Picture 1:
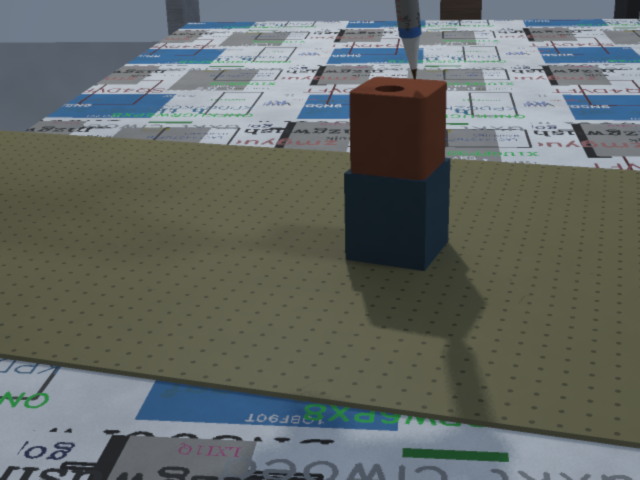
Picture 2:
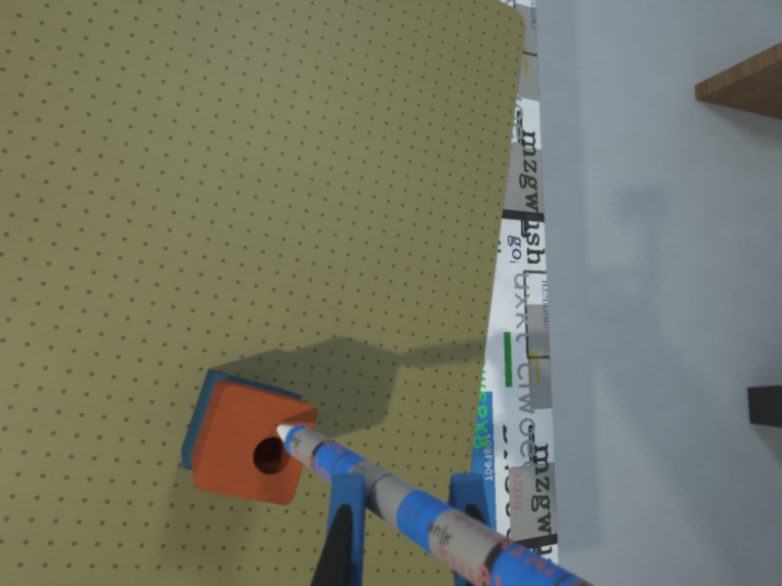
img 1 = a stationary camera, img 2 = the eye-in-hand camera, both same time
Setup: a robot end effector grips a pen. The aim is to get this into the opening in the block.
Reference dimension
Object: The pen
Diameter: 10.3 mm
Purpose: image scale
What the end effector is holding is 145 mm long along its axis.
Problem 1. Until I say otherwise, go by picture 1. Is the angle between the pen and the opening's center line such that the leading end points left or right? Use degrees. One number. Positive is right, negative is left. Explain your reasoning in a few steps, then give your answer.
Leading end at (414, 78)
30 mm back along its center line: (408, 16)
If it were straight, that would be at (415, 12)
The difference has a component of 7.5 px left
At about 2.25 px/mm, that's 7.5 / 2.25 = 3.3 mm
Its back end leans asin(3.3 / 30) = 6° that way, so its leading end points right
Answer: 6
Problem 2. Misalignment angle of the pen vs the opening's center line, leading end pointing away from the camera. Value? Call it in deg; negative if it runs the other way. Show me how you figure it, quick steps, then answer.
If it were straight, the pen would be seen about 78° from end-on
It's seen about 67° from end-on
Its back end leans 78 - 67 = 11° towards the camera, so its leading end points away from the camera
Answer: 11
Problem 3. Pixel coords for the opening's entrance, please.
(389, 88)
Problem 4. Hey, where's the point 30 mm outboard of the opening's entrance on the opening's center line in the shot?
(389, 23)
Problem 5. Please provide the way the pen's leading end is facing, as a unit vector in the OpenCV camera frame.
[0.15, 0.84, 0.52]
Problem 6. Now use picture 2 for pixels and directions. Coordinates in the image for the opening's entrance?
(271, 455)
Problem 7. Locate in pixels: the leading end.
(275, 425)
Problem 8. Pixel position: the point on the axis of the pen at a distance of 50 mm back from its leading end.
(339, 465)
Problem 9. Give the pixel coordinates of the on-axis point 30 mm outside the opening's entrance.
(288, 473)
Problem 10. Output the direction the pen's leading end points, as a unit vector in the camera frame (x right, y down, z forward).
[-0.55, -0.02, 0.84]
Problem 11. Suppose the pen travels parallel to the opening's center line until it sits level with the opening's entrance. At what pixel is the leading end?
(273, 423)
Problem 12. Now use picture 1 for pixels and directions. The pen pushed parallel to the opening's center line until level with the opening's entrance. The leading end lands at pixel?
(414, 88)
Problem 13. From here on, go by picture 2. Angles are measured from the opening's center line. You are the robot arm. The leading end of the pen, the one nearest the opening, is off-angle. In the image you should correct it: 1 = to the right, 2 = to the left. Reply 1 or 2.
1
